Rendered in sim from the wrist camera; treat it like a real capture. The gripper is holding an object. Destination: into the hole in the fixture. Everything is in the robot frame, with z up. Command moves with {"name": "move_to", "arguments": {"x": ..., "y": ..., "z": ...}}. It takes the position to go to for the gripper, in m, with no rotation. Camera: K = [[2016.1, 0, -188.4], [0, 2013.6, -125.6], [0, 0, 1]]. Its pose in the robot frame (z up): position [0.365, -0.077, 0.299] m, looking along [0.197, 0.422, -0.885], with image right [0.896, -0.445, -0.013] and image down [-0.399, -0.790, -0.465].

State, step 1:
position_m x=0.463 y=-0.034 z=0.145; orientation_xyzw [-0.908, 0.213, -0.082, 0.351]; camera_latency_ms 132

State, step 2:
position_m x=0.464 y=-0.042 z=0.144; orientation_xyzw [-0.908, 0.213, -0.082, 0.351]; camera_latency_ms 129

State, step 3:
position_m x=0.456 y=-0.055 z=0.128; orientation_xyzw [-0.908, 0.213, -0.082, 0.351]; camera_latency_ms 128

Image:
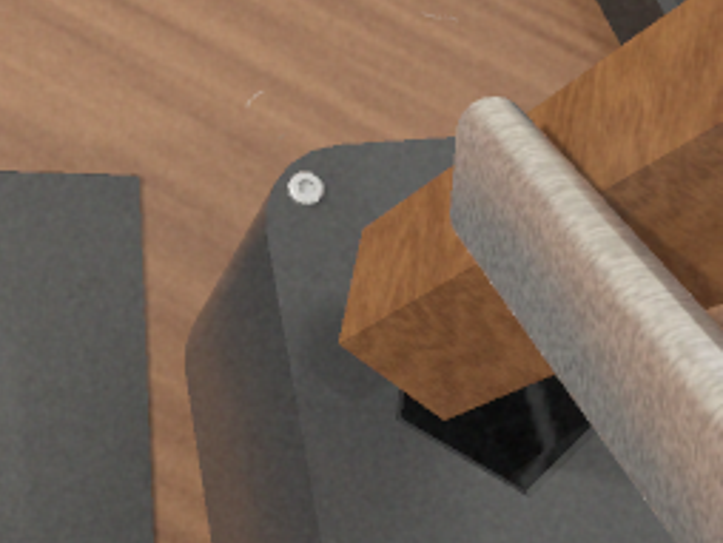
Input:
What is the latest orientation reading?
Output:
[-0.908, 0.213, -0.082, 0.351]
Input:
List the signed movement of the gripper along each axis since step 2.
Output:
x=-0.008 y=-0.013 z=-0.016
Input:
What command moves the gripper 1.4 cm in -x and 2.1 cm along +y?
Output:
{"name": "move_to", "arguments": {"x": 0.442, "y": -0.034, "z": 0.128}}
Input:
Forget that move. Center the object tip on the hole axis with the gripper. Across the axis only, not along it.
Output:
{"name": "move_to", "arguments": {"x": 0.465, "y": -0.063, "z": 0.128}}
